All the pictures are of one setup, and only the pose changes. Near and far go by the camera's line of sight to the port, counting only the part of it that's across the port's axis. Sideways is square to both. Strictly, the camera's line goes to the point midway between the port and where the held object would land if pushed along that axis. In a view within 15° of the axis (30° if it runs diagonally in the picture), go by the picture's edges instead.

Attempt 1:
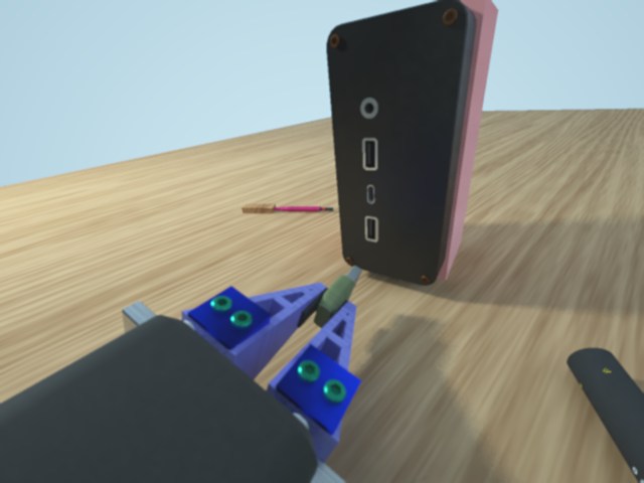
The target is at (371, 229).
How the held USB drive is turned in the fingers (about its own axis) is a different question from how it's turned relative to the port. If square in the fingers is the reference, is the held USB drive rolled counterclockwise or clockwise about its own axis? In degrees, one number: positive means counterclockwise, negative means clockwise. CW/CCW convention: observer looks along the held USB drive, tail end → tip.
0
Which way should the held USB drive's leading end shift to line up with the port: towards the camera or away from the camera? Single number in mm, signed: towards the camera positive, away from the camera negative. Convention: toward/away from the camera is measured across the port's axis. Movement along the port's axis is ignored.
9
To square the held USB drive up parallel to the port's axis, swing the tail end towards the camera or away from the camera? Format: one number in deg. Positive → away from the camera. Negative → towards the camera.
0
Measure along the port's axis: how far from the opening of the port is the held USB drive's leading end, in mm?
25 mm

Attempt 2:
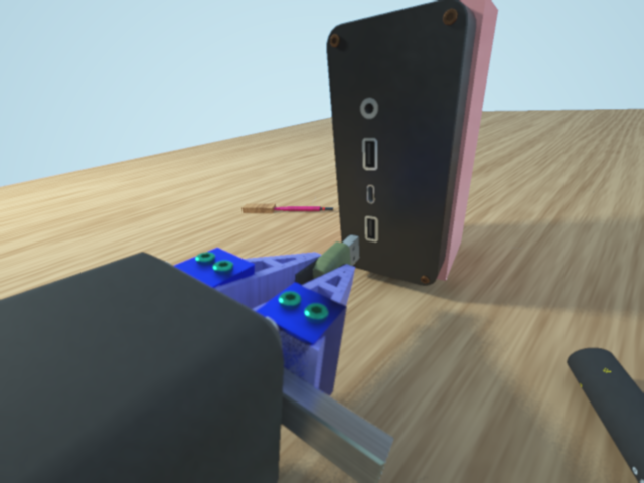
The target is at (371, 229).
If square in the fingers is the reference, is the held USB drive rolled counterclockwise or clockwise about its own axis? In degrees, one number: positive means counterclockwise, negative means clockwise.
7
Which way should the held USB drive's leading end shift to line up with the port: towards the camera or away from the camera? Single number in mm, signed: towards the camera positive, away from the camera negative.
0
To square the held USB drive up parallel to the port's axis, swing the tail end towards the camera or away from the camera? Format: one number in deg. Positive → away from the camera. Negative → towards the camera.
0
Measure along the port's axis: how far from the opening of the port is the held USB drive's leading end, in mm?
20 mm

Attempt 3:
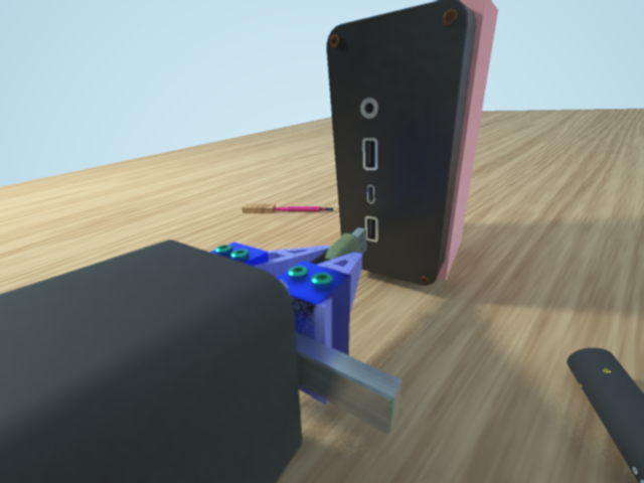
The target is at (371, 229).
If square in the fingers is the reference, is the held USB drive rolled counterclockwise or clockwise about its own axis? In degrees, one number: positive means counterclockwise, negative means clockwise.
0
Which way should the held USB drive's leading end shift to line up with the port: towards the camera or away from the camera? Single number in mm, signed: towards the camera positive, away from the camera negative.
0
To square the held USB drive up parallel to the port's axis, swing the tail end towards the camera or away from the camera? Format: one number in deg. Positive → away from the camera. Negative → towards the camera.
0
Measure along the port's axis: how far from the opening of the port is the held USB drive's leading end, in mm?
11 mm

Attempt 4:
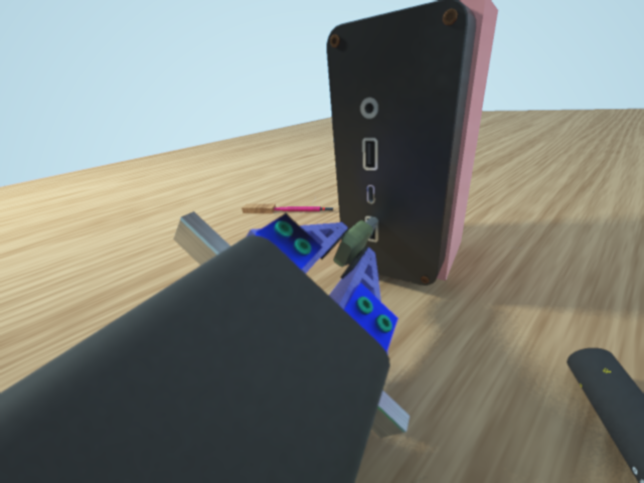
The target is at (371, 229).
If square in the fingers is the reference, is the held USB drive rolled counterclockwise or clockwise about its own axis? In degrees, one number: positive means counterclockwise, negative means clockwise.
17
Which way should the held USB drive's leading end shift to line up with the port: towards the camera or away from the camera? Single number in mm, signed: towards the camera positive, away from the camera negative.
-1
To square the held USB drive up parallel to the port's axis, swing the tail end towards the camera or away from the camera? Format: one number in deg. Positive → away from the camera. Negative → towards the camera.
1
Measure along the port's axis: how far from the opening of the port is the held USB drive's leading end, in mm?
1 mm

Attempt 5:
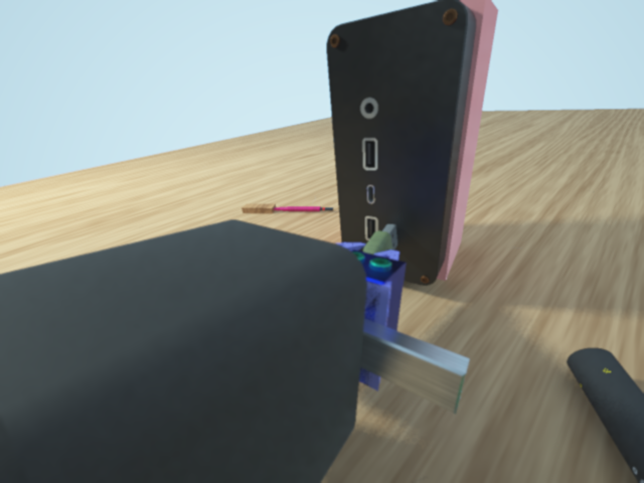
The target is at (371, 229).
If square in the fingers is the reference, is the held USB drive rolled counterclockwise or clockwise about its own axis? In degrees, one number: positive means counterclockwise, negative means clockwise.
5
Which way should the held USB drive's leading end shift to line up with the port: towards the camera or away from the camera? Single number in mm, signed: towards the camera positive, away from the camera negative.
-7
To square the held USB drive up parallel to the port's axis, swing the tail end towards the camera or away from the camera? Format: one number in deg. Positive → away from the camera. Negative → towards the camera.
-2
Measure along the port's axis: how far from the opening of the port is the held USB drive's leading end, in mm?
1 mm

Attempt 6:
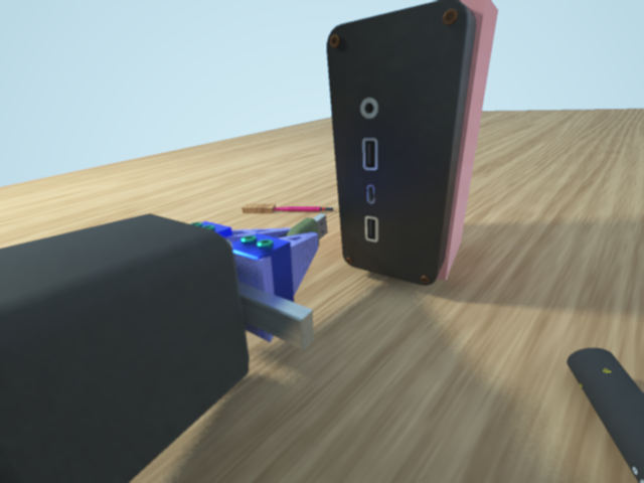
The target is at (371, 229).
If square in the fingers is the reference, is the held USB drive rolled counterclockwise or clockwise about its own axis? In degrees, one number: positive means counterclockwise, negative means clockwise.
0
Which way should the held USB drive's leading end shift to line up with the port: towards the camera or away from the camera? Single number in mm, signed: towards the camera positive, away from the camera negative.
21
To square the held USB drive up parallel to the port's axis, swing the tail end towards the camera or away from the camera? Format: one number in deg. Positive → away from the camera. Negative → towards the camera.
0
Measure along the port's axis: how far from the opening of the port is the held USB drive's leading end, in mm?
2 mm
